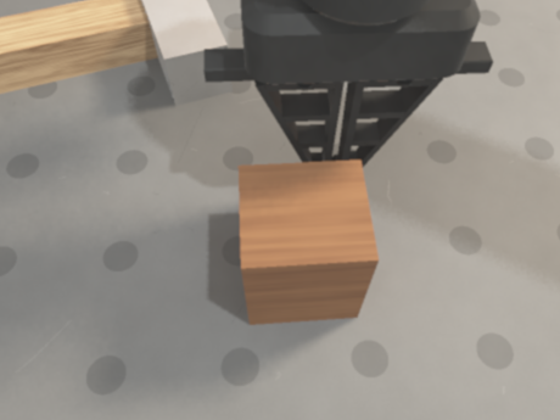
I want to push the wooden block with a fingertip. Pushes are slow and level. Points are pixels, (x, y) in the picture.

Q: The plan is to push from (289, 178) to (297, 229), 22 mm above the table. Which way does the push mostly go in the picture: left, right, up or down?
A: down

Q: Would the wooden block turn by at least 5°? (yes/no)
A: no
